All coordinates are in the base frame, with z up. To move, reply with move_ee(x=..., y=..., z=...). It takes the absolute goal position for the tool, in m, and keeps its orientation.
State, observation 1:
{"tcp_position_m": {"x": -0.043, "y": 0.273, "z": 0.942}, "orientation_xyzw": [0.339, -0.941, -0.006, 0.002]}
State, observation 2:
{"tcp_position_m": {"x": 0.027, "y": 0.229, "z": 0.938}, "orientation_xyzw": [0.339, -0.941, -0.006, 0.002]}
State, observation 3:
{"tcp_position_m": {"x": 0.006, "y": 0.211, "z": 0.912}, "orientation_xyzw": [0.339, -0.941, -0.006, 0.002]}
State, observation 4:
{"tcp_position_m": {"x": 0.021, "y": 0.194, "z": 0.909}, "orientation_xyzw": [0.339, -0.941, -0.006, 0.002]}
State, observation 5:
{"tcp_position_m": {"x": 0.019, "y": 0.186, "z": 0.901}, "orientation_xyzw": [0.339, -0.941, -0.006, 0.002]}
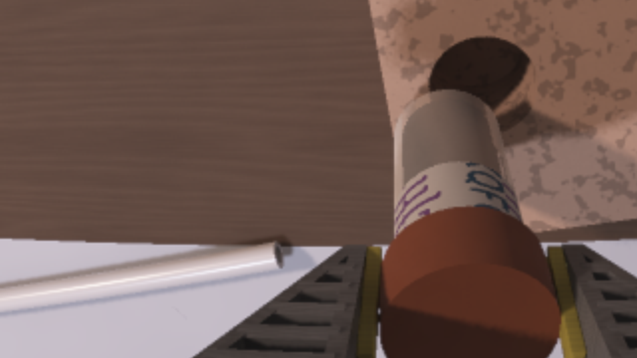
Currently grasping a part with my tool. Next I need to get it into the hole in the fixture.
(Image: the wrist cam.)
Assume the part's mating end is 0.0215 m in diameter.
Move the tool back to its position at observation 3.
move_ee(x=0.006, y=0.211, z=0.912)

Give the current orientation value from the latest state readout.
[0.339, -0.941, -0.006, 0.002]

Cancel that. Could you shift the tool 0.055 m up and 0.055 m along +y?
move_ee(x=0.019, y=0.241, z=0.956)
